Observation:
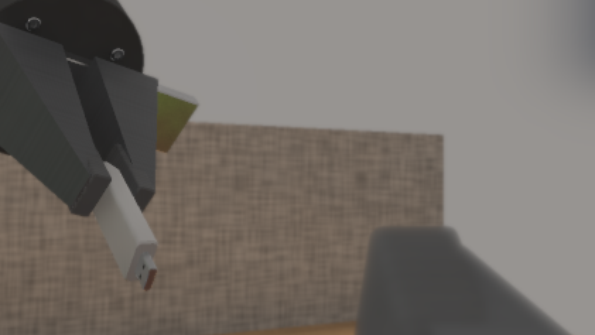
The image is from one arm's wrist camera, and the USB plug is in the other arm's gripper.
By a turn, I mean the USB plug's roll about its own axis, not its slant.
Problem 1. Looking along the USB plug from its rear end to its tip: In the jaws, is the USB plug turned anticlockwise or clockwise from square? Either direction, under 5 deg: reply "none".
clockwise
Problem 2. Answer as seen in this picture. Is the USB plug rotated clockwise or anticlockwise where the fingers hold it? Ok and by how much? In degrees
16 deg anticlockwise
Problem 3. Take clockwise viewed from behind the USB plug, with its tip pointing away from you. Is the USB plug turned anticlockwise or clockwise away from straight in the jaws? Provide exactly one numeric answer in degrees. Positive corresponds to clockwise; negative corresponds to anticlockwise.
16
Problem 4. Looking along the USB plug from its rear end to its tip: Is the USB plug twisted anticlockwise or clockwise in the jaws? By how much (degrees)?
16 deg clockwise
